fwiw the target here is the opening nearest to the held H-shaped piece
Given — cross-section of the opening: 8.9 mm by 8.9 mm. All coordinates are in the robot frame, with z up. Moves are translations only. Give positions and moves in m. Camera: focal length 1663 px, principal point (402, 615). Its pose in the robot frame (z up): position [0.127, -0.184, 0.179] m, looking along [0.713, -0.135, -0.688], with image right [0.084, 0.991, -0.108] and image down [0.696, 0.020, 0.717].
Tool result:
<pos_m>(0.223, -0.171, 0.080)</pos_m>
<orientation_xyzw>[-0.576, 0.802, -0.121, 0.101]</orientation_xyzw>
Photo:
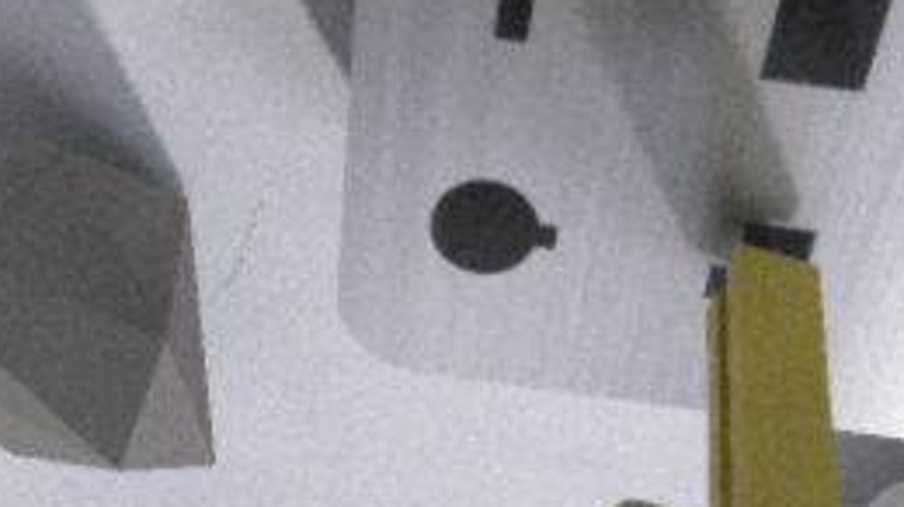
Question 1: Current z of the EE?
0.080 m

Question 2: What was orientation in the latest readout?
[-0.576, 0.802, -0.121, 0.101]
